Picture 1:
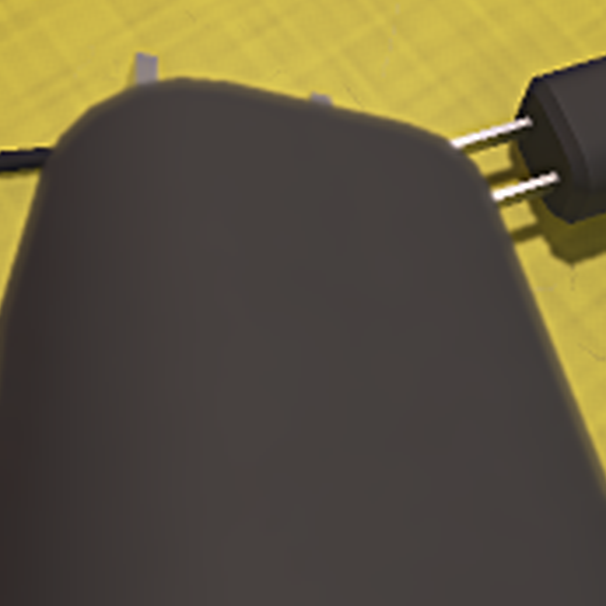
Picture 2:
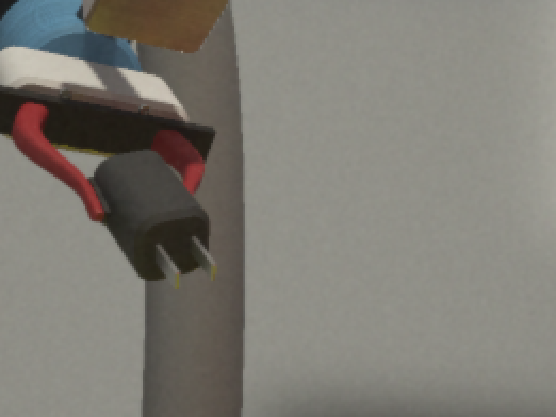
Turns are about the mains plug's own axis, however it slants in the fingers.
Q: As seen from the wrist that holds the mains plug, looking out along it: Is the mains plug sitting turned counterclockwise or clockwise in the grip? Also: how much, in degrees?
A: 18 degrees clockwise
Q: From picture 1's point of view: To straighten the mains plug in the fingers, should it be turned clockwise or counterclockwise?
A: counterclockwise
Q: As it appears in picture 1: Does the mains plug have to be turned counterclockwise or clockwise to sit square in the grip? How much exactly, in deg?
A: 18 degrees counterclockwise
